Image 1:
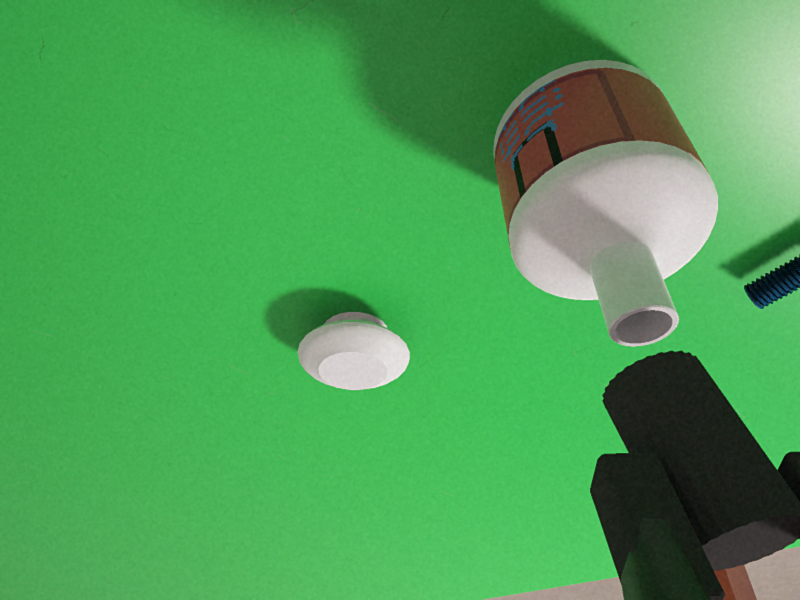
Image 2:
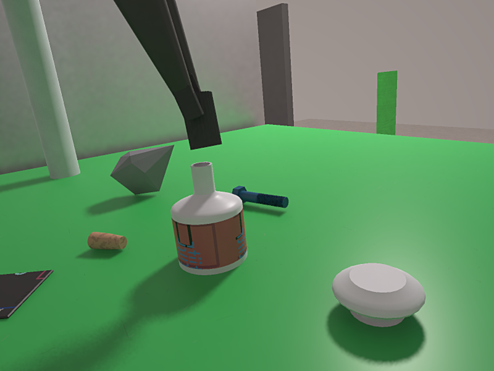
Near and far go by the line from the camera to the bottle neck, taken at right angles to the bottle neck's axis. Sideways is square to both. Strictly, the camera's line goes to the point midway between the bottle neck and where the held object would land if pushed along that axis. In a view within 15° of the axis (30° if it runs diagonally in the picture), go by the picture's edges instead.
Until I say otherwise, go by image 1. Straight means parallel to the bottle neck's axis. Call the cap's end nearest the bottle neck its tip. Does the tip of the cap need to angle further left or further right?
Further right
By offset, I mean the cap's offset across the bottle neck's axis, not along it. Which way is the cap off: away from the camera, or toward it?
away
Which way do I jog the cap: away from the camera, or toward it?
toward
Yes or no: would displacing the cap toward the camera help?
Yes
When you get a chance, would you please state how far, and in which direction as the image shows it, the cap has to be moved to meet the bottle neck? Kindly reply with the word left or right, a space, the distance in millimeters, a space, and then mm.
right 2.1 mm
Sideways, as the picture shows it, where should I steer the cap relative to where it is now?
Further right
